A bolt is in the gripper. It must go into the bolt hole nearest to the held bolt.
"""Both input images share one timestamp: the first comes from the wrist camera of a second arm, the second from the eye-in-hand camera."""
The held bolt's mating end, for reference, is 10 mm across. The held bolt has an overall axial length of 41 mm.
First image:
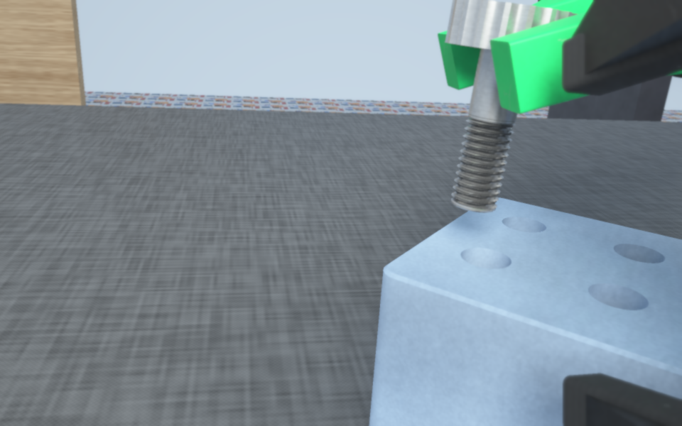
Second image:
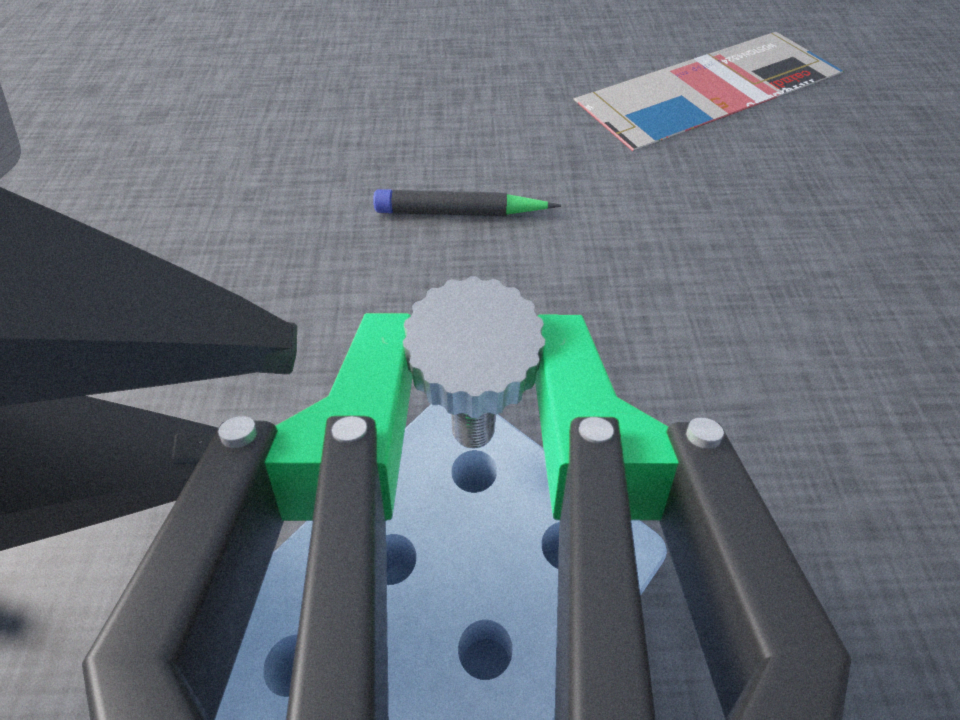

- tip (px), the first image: (472, 205)
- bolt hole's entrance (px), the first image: (485, 257)
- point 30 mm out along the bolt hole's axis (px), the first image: (506, 124)
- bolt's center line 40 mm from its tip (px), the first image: (514, 10)
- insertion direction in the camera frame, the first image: [-0.06, 0.94, 0.35]
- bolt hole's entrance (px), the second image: (474, 471)
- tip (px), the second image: (473, 429)
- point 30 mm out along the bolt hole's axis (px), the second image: (470, 408)
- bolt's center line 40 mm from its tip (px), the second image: (474, 334)
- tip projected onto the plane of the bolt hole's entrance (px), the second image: (474, 453)
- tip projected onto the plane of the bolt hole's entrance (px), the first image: (465, 257)
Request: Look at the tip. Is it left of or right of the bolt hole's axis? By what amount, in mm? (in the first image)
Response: left, 4.4 mm
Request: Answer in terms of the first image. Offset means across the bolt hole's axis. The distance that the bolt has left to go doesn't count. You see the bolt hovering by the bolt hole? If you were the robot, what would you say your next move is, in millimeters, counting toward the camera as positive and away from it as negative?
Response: -1.8 mm
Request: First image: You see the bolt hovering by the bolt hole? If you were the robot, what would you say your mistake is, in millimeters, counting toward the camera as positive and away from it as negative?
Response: +1.8 mm
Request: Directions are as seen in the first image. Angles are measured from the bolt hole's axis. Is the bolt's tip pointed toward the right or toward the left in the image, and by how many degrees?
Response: Toward the left, 3°
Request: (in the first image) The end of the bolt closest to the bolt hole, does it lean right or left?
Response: It leans left.
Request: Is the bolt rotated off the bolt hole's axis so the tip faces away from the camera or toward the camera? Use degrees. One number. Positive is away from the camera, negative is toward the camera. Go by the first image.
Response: -3
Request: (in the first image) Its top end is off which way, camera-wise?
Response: Away from the camera.
